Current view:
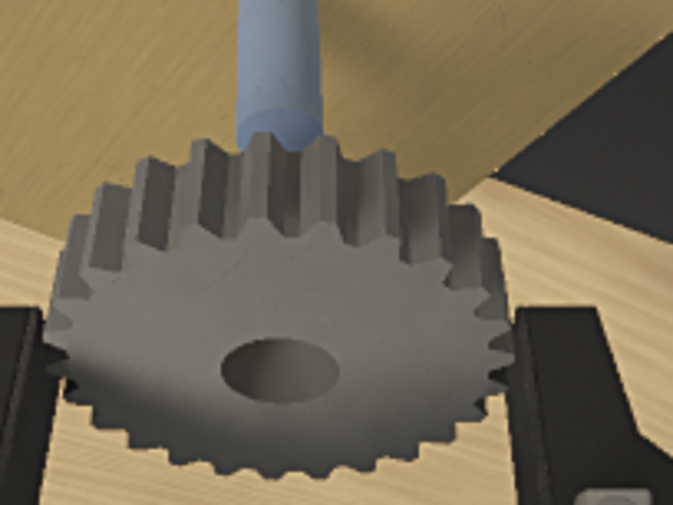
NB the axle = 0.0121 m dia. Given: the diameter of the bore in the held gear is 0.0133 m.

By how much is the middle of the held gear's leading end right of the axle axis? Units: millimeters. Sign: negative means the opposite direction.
0

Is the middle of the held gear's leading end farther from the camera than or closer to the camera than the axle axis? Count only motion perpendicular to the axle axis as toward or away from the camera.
Closer

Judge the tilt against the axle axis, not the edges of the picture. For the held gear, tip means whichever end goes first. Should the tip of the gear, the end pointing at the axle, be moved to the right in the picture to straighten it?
No
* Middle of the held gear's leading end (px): [283, 291]
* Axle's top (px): [280, 139]
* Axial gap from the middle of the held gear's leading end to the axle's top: 29 mm
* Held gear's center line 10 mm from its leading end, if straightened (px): [284, 363]
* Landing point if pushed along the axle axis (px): [280, 117]
